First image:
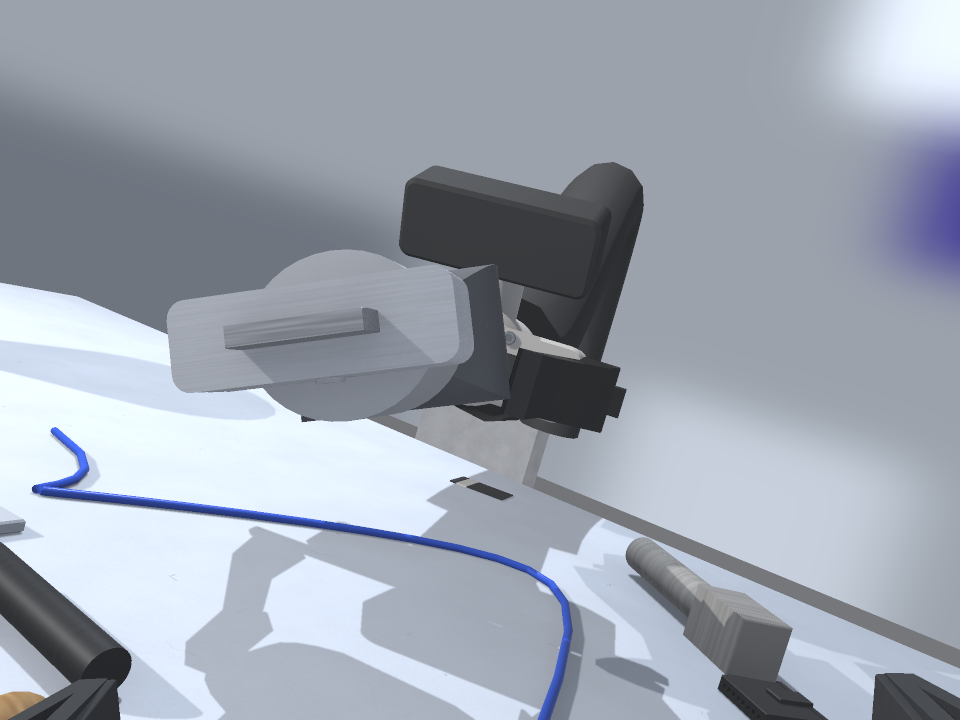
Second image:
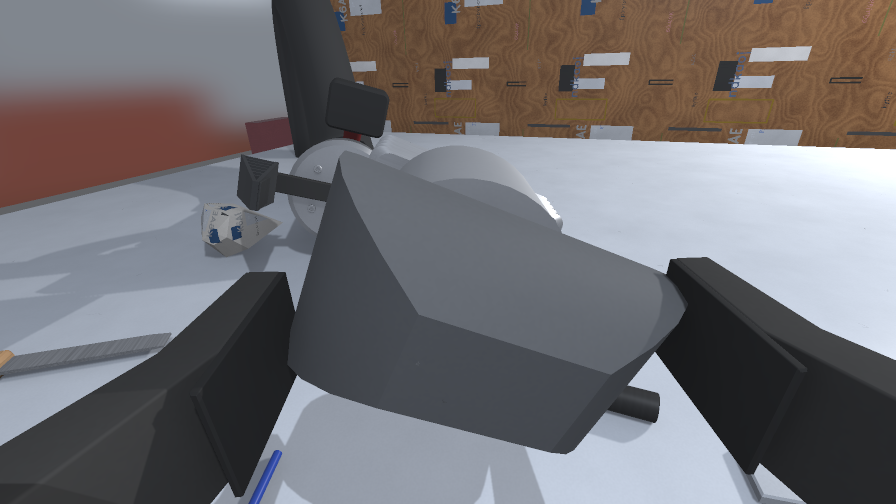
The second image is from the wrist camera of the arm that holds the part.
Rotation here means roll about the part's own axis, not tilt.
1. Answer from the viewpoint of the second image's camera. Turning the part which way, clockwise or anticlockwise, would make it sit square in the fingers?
anticlockwise
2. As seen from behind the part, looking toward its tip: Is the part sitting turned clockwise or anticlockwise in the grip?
clockwise
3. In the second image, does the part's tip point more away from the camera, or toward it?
away
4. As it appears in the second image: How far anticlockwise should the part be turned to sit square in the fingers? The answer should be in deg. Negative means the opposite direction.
24
